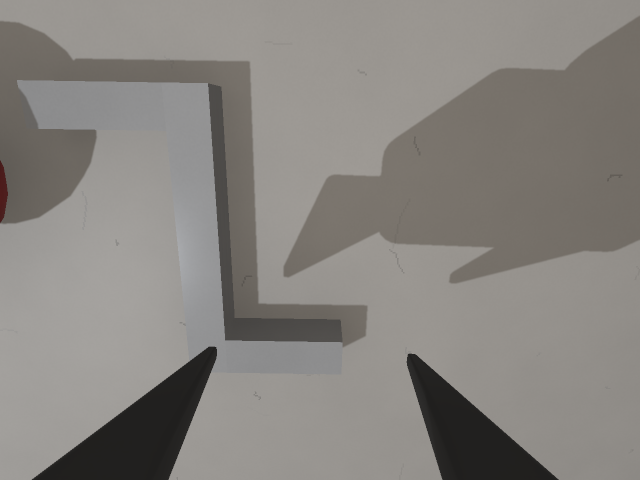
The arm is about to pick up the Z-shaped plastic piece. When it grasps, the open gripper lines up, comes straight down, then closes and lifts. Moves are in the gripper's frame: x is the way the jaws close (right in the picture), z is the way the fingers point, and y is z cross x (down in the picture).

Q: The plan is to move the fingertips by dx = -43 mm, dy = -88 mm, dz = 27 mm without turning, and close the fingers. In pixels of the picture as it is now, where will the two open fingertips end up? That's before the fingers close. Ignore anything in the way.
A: (98, 71) and (291, 79)

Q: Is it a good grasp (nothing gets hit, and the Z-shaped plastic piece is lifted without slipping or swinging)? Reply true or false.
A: false
